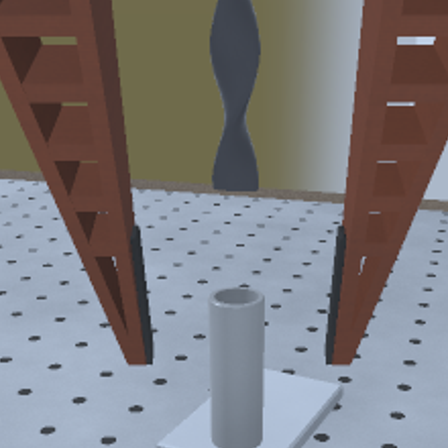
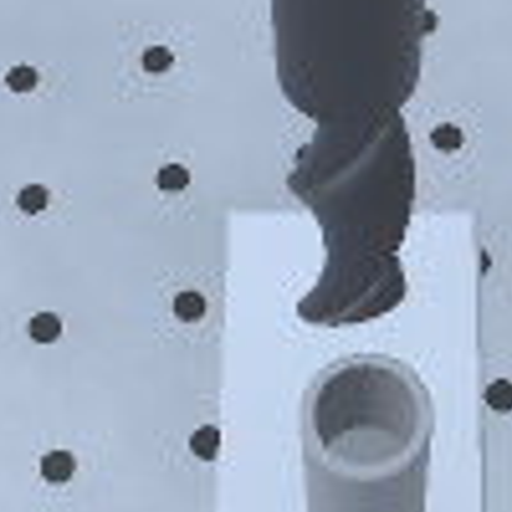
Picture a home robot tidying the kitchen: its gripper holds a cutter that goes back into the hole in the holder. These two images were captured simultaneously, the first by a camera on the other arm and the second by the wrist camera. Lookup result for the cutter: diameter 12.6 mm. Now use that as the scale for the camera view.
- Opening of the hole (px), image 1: (236, 296)
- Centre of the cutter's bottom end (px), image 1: (235, 189)
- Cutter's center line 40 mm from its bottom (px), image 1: (234, 18)
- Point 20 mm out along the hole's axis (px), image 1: (236, 226)
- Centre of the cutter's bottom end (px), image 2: (351, 300)
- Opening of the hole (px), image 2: (366, 414)
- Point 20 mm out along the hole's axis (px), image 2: (366, 353)
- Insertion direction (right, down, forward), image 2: [0.00, 0.49, 0.87]
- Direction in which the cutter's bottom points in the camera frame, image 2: [0.00, 0.49, 0.87]
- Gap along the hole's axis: 29 mm
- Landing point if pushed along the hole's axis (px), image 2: (353, 393)
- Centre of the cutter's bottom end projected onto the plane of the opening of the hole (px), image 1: (235, 292)
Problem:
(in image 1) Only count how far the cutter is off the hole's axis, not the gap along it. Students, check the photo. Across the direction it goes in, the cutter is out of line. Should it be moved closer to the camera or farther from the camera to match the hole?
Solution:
Closer
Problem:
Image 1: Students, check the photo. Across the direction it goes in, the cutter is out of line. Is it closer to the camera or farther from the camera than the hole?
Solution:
Farther
